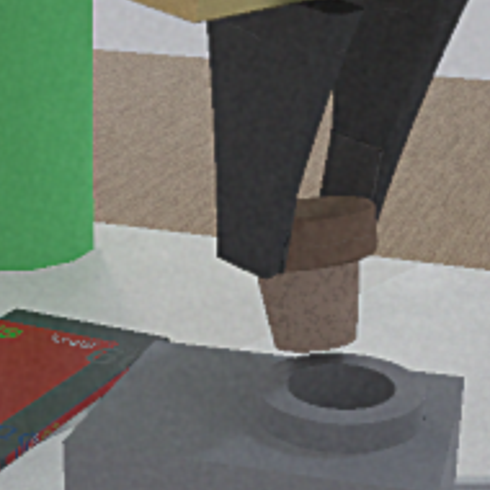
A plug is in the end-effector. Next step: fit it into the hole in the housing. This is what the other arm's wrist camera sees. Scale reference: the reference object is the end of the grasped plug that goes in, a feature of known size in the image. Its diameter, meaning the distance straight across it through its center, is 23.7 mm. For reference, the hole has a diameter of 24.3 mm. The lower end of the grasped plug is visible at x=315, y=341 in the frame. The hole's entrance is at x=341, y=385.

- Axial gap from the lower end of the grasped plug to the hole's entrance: 3.8 mm
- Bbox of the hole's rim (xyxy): [286, 363, 395, 409]
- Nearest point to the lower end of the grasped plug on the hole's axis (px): x=341, y=370
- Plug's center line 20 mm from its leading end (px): x=306, y=257
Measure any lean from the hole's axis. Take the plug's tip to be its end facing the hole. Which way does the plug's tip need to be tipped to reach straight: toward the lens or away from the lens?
Away from the lens, by 8°.
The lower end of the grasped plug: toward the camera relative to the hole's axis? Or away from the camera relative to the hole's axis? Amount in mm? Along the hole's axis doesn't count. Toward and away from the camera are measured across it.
Away, 15.8 mm
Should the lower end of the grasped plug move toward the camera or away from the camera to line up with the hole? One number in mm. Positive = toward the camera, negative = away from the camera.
15.8
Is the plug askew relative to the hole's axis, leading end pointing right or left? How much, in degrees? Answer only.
Right, 8°
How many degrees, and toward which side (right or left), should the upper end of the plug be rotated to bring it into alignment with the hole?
8° to the right
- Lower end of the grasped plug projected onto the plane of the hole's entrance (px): x=315, y=356
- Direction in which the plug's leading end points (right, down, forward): [0.10, 0.97, 0.21]
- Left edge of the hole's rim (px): x=286, y=383
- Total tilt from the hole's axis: 11°
